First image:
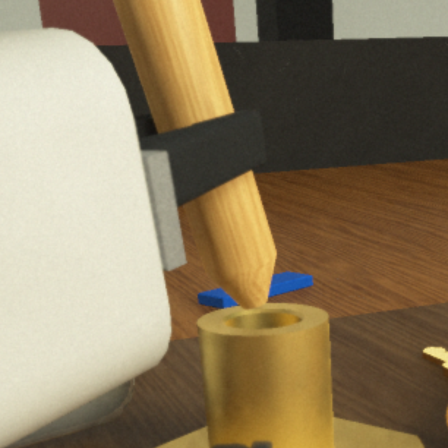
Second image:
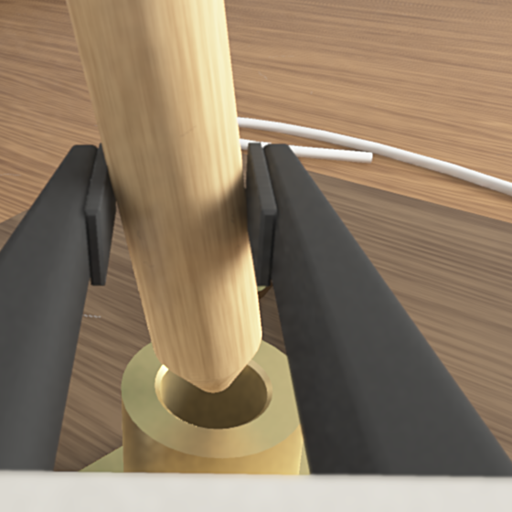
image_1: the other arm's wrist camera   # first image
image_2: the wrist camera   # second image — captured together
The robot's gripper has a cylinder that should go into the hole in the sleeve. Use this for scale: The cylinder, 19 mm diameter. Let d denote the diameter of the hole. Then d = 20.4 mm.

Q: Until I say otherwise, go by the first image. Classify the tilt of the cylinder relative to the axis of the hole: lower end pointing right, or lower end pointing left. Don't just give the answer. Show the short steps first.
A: Lower end at (254, 304)
50 mm back along its center line: (191, 107)
If it were straight, that would be at (239, 99)
The difference has a component of 48.8 px left
At about 4.19 px/mm, that's 48.8 / 4.19 = 11.6 mm
Its upper end leans asin(11.6 / 50) = 13° that way, so its lower end points right
Answer: Right
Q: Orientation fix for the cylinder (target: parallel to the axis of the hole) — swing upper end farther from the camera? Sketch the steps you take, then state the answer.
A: If it were straight, the cylinder would be seen about 77° from end-on
It's seen about 75° from end-on
Its upper end leans 77 - 75 = 2° closer to the camera, so its lower end points farther from the camera
Answer: Yes
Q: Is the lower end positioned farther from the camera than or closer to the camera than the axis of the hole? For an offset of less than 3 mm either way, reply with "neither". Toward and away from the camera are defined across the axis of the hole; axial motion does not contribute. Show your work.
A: The first image: lower end at (254, 304), hole at (263, 318)
The second image: lower end at (214, 377), hole at (213, 385)
Let g be the gap along the axis, d the offset away from the first image's camera, and s the offset to the right in the first image
s ≈ -1.9 mm
In the first image it looks 3.7 mm out along the axis: 0.97 g + 0.24 d = 3.7
In the second image it looks 0.1 mm across the axis (right is positive): -0.66 d + 0.75 s = 0.1
Solving: g = 4.4 mm, d = -2.3 mm
Answer: neither
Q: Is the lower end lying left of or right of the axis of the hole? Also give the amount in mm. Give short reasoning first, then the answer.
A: Lower end at (254, 304), hole at (263, 318)
Gap along the axis ≈ 4.4 mm
Pushed straight in, it lands at (256, 320)
Its miss has a component of 7.2 px left
Scale that way ≈ 3.78 px/mm
Offset = 7.2 / 3.78 = 1.9 mm
Answer: Left, 1.9 mm
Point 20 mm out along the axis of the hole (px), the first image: (257, 242)
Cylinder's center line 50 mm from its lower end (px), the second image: (172, 147)
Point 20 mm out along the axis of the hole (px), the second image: (217, 296)
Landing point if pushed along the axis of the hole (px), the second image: (213, 396)
